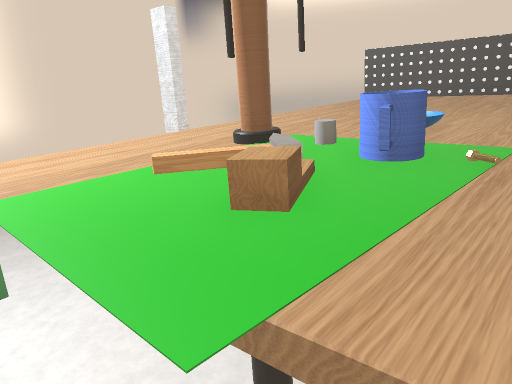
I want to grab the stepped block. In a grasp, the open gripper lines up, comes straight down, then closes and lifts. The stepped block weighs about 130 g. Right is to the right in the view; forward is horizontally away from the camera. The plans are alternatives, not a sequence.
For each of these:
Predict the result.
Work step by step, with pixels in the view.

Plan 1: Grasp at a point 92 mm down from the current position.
Open fingertips: (241, 156) and (303, 155)
Their height above the table: 37 mm
Way in: clear.
The fingers overlap it by 7 mm from their tips.
Width at the pads: 51 mm
Once gripped, the pads press on it head-on.
Weight: about 130 g
Center of mass: (273, 175), 1 mm horizontally from the middle of where it's gripped
The pads can hold that.
Answer: It's held firmly, and lifts cleanly.

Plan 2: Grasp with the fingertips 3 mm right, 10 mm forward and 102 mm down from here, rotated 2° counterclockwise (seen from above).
Open fingertips: (245, 164) and (305, 162)
Their height above the table: 27 mm
Way in: clear.
The fingers overlap it by 18 mm from their tips.
Width at the pads: 52 mm
Once gripped, the pads press on it head-on.
Weight: about 130 g
Center of mass: (273, 175), 9 mm horizontally from the middle of where it's gripped
The pads can hold that.
Answer: It's held firmly, and lifts cleanly.

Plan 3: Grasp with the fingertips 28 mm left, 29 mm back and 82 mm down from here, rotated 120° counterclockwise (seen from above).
Open fingertips: (233, 148) and (248, 159)
Their height above the table: 47 mm
Way in: clear.
Between the pads: nothing. They close 2 mm short of it.
Answer: The fingers miss it, and close on air.

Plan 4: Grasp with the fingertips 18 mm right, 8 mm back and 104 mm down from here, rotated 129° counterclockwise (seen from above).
Open fingertips: (277, 163) and (308, 174)
Their height above the table: 26 mm
Way in: clear.
The fingers overlap it by 19 mm from their tips.
They meet a corner or a slope.
That's too steep for friction to hold.
Answer: It slips out as the fingers close.

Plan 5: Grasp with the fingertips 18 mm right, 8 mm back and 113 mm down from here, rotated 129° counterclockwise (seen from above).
Open fingertips: (277, 171) and (308, 183)
Their height above the table: 17 mm
Way in: clear.
The fingers overlap it by 28 mm from their tips.
They meet a corner or a slope.
That's too steep for friction to hold.
Answer: It slips out as the fingers close.

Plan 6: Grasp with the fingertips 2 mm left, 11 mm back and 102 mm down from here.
Open fingertips: (239, 168) and (302, 168)
Their height above the table: 27 mm
Way in: clear.
The fingers overlap it by 18 mm from their tips.
Width at the pads: 52 mm
Once gripped, the pads press on it head-on.
Weight: about 130 g
Center of mass: (273, 175), 11 mm horizontally from the middle of where it's gripped
The pads can hold that.
Answer: It's held firmly, and lifts cleanly.

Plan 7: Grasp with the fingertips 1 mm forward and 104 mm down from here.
Open fingertips: (241, 167) and (303, 167)
Their height above the table: 26 mm
Way in: clear.
The fingers overlap it by 19 mm from their tips.
Width at the pads: 52 mm
Once gripped, the pads press on it head-on.
Weight: about 130 g
Center of mass: (273, 175), 2 mm horizontally from the middle of where it's gripped
The pads can hold that.
Answer: It's held firmly, and lifts cleanly.

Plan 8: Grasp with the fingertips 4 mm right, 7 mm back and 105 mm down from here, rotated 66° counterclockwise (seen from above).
Open fingertips: (256, 176) and (294, 163)
Their height above the table: 25 mm
Way in: a finger hits the stepped block at (248, 155).
Answer: A finger hits the stepped block on the way in.
